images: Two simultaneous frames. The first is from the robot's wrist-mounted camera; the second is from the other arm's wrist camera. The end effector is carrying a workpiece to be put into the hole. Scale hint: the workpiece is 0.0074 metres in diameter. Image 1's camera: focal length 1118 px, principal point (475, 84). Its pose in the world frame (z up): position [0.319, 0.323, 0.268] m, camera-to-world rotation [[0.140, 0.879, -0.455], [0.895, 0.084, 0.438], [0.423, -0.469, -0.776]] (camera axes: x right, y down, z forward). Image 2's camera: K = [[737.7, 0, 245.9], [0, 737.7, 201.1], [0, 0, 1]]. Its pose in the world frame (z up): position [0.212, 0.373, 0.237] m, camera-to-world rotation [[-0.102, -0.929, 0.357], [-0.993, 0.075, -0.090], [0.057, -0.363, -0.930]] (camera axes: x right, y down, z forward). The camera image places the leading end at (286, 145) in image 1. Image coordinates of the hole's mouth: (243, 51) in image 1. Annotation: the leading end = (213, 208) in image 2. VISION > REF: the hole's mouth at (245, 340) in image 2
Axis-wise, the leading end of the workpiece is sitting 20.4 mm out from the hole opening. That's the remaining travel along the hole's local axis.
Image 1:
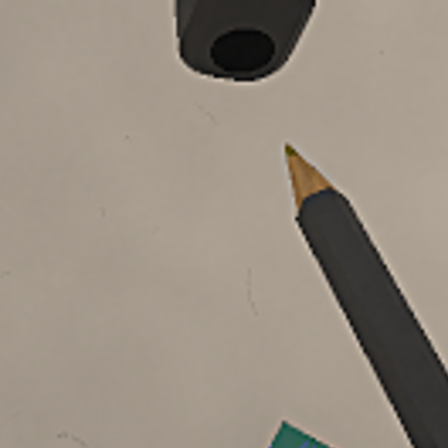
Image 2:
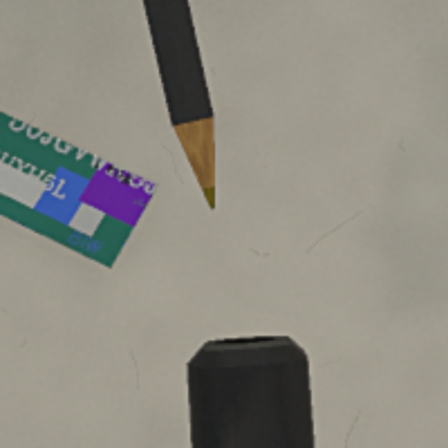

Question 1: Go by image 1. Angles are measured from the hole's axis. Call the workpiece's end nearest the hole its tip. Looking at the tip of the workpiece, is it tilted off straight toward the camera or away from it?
Away

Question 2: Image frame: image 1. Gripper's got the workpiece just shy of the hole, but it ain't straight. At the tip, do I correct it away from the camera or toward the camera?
Toward
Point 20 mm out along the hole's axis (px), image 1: (256, 151)
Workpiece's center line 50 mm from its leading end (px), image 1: (438, 423)
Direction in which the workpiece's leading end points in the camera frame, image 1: [-0.45, -0.57, 0.69]
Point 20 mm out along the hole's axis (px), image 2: (236, 211)
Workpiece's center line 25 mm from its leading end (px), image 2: (176, 46)
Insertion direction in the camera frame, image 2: [0.07, 0.99, -0.10]
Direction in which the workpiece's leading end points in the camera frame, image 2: [0.21, 0.97, 0.12]
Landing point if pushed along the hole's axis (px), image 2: (221, 343)
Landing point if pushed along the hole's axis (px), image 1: (270, 44)

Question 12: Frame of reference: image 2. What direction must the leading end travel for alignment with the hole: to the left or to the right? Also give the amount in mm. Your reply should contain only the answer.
Right, 4 mm

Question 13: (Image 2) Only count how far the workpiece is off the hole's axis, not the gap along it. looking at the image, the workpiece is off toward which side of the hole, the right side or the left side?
the left side
